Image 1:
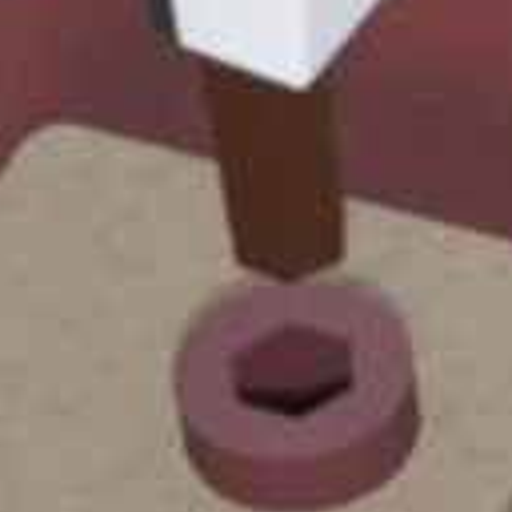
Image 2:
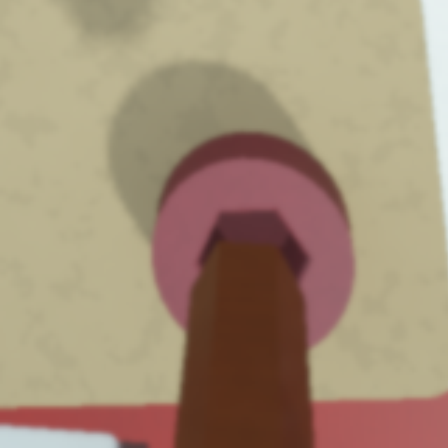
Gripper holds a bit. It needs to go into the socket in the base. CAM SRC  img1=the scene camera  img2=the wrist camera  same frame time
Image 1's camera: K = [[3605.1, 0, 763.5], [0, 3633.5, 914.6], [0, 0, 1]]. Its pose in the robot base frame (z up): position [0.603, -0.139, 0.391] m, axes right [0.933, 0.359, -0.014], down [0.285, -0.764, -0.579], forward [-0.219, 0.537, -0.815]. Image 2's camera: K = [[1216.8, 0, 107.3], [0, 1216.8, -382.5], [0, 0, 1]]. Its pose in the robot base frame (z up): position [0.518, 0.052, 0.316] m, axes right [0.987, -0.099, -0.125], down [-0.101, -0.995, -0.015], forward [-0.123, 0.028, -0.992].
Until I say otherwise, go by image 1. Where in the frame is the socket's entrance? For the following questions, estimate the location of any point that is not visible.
[292, 368]

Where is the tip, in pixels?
[292, 245]

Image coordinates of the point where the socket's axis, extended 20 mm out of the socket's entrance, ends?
[252, 135]

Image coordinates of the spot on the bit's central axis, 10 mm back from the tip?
[272, 126]

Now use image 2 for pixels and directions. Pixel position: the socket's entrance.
[252, 261]

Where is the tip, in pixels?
[247, 288]

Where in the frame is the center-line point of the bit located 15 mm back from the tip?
[244, 424]

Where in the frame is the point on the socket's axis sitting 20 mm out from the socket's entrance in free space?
[249, 426]

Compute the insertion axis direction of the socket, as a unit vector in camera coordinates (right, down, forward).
[0.13, 0.02, 0.99]

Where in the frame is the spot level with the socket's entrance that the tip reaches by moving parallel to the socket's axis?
[248, 229]

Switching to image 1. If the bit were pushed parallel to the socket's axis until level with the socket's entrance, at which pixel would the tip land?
[308, 342]

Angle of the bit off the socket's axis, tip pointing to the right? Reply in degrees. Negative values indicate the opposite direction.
0

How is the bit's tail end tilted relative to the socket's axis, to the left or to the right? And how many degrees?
0 degrees

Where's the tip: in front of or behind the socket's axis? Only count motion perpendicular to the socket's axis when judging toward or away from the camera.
Behind

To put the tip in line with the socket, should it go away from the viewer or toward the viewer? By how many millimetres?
Toward, 2.1 mm

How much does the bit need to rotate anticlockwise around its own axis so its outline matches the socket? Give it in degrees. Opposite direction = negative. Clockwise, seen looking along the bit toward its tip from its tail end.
+6

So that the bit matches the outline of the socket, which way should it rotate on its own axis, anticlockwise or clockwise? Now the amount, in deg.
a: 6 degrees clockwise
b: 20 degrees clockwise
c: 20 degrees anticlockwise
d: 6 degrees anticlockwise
d
